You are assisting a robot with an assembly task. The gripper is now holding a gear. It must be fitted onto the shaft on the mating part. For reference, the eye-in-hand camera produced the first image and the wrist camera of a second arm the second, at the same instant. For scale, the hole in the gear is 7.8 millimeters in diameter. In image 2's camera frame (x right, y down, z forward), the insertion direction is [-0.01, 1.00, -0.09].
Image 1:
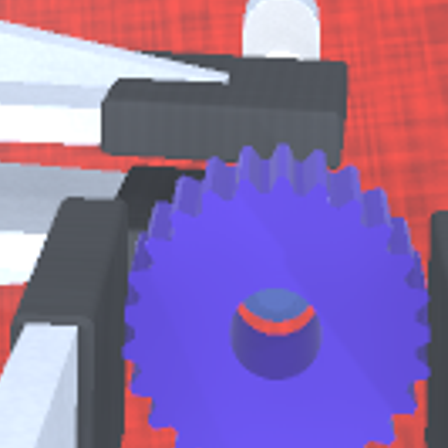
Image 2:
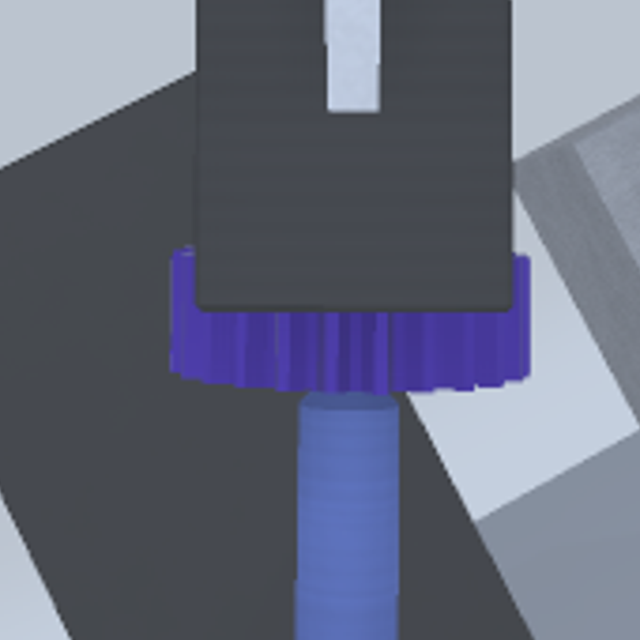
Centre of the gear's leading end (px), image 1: (276, 291)
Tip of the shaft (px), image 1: (276, 289)
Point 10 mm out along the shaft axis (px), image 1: (275, 338)
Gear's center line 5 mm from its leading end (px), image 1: (276, 315)
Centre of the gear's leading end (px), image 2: (349, 370)
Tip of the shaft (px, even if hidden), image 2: (349, 379)
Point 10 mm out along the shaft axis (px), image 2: (351, 244)
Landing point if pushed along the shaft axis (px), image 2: (348, 379)
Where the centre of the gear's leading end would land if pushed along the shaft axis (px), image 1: (276, 288)
